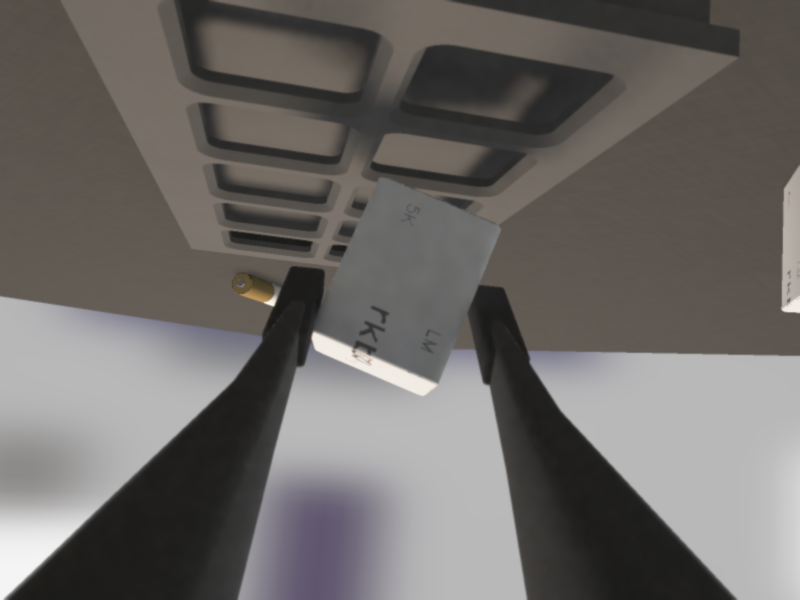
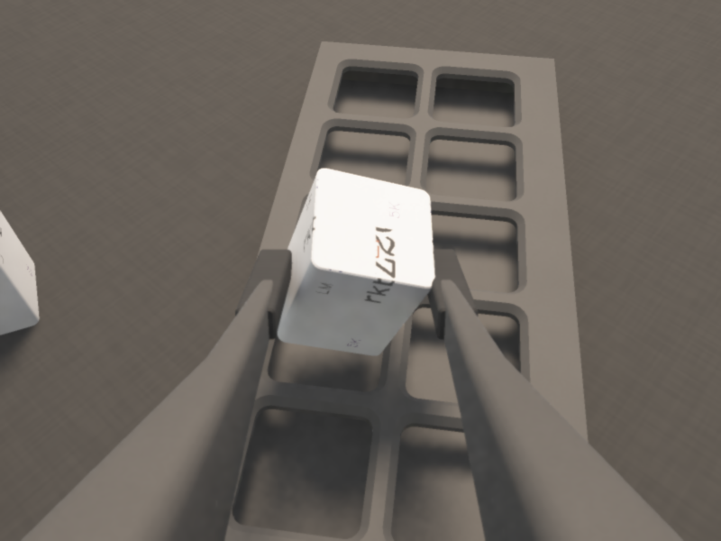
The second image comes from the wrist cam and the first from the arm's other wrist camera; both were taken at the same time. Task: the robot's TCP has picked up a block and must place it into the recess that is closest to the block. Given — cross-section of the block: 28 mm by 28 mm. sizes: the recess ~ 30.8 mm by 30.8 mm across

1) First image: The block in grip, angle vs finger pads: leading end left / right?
right
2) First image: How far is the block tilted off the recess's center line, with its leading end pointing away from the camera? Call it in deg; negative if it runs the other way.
6
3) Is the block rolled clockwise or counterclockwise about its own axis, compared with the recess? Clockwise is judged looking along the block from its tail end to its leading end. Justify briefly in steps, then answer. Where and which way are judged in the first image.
Across its leading end, its midline runs from [377, 197] to [490, 245]
Matched to the recess, that would run from [377, 194] to [488, 247]
So it's rolled about 8° counterclockwise
Answer: counterclockwise
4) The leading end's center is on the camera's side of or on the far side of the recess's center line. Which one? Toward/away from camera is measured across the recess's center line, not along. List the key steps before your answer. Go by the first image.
The first image: leading end at [433, 221], recess at [443, 169]
The second image: leading end at [332, 302], recess at [329, 334]
Let g be the gap along the axis, d the offset away from the first image's camera, and s the offset to the right in the first image
s ≈ -1.2 mm
In the first image it looks 11.8 mm out along the axis: 0.95 g + 0.32 d = 11.8
In the second image it looks 8.3 mm out along the axis: 0.54 g + 0.84 d + 0.01 s = 8.3
Solving: g = 11.6 mm, d = 2.4 mm
Answer: far side
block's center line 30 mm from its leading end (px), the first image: [381, 340]
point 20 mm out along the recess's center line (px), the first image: [436, 255]
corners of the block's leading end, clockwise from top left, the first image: [379, 173], [503, 225], [479, 261], [374, 216]
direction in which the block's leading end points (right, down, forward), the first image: [0.39, -0.89, 0.22]
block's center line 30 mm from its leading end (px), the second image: [366, 240]
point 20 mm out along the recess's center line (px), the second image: [326, 292]
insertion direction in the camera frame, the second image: [0.00, 0.62, 0.79]
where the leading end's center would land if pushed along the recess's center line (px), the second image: [333, 326]
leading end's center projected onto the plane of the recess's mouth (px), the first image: [437, 172]
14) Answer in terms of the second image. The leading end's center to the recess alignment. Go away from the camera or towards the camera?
towards
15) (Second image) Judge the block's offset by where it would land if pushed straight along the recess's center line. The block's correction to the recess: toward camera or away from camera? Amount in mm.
Toward camera, 2.5 mm.
